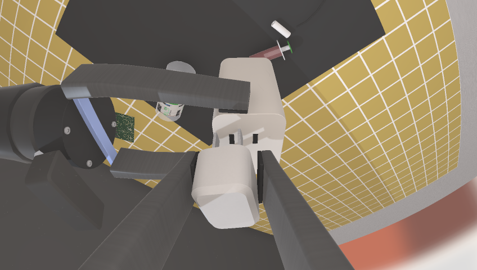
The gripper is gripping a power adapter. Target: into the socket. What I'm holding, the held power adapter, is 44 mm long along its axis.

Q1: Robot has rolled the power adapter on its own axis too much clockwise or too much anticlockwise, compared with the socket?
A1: anticlockwise
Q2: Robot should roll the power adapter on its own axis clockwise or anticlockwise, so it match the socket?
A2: clockwise
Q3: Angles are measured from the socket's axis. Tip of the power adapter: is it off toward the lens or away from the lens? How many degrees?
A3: Away from the lens, 4°
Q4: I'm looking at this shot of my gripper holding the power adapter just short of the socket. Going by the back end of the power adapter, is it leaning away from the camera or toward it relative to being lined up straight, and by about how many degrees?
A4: Toward the camera, 4°
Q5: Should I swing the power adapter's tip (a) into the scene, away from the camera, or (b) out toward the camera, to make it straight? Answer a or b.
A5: b
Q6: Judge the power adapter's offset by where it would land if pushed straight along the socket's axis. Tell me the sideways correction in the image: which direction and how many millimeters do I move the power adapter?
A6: Right, 7.1 mm
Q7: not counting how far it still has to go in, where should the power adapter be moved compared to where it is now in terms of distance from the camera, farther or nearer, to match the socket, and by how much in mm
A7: farther, 3.7 mm
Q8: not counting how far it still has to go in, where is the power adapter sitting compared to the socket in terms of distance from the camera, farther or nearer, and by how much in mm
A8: nearer, 3.7 mm
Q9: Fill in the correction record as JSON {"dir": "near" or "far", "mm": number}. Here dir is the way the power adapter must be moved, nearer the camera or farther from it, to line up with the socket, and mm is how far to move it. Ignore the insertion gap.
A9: {"dir": "far", "mm": 3.7}
